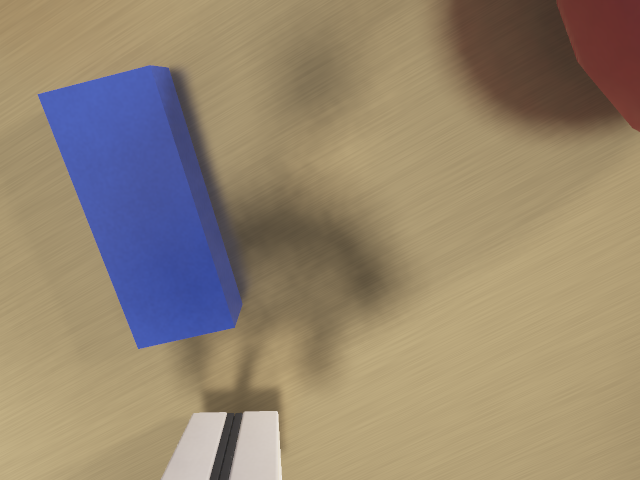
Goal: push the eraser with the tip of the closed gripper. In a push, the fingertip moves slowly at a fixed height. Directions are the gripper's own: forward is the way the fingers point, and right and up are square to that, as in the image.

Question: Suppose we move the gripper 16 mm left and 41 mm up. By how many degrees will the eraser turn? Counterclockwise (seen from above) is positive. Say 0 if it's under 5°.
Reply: -13

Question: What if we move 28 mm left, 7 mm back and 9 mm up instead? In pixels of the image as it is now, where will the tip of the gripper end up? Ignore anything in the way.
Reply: [104, 440]
